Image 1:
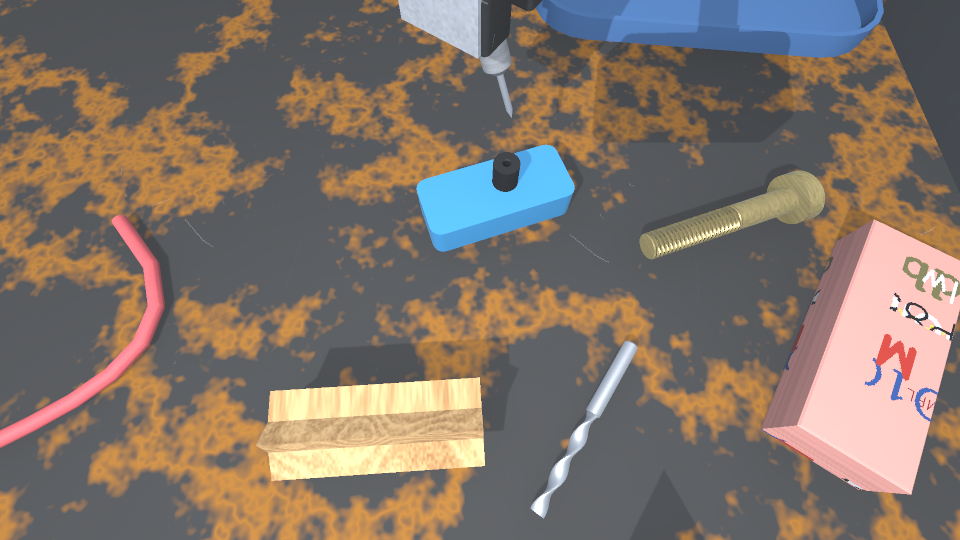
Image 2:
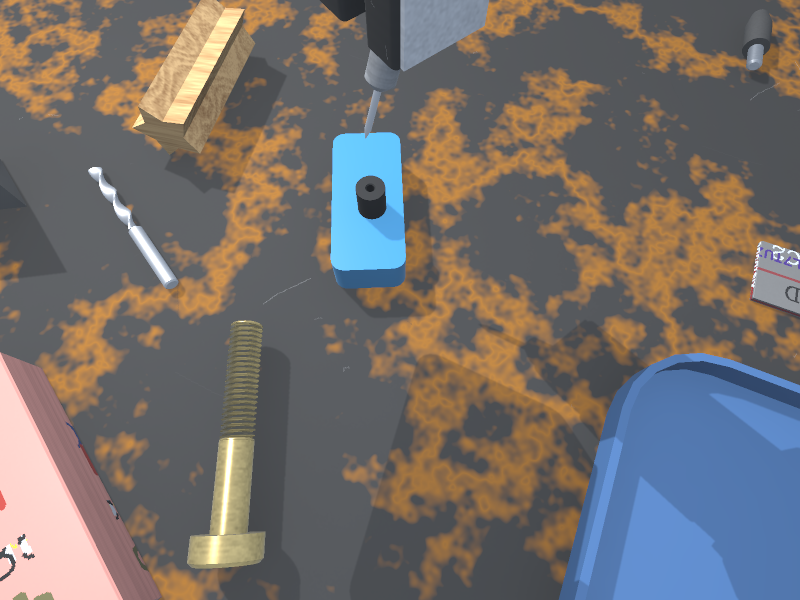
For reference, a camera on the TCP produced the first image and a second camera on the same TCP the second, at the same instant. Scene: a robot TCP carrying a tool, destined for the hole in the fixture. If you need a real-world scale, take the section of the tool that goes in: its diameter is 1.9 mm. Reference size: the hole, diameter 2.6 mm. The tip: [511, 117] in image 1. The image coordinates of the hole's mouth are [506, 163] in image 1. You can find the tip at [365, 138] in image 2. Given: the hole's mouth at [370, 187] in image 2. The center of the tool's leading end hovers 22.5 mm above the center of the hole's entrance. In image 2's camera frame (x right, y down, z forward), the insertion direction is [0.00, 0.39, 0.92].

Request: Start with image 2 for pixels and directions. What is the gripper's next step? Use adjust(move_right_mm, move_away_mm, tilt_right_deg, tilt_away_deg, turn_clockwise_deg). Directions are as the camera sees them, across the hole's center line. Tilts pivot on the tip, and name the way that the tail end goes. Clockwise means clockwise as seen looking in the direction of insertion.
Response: adjust(0.0, 0.1, -17, -11, 0)
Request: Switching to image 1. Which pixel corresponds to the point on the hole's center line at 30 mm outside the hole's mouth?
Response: [513, 99]
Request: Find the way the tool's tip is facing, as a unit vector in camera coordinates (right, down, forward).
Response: [0.28, 0.55, 0.79]
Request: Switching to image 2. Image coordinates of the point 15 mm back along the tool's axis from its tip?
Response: [378, 88]
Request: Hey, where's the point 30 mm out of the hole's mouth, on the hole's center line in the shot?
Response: [363, 118]
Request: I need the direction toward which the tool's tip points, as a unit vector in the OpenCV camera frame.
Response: [-0.27, 0.57, 0.78]
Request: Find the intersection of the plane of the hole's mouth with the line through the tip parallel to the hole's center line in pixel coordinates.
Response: [370, 187]
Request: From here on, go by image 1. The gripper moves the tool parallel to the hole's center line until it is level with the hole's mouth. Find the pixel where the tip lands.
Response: [507, 163]
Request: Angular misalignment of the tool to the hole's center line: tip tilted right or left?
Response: Right
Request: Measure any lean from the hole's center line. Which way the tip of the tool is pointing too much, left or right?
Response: It points too much to the right.
